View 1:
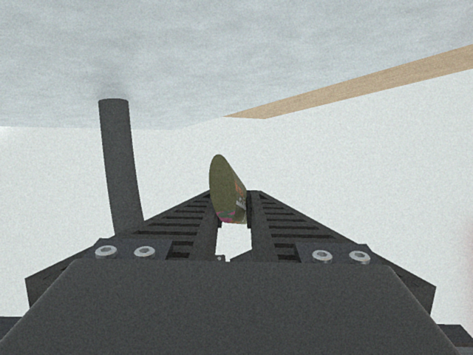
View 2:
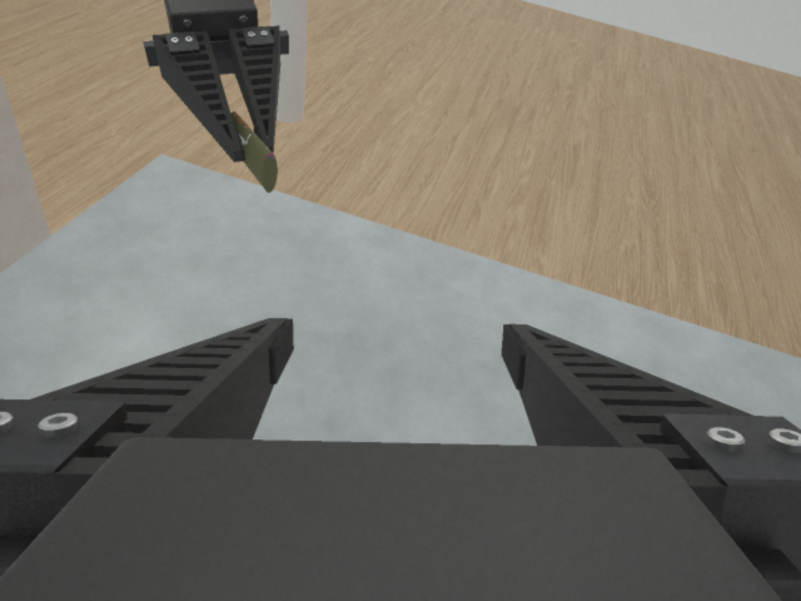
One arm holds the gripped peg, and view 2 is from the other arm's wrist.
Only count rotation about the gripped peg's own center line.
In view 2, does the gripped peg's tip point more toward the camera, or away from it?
Toward

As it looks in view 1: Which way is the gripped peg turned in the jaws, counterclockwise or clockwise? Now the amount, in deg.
Counterclockwise, 10 degrees

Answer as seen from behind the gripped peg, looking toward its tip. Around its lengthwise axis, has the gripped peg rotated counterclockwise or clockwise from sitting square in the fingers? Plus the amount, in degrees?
Counterclockwise, 10 degrees
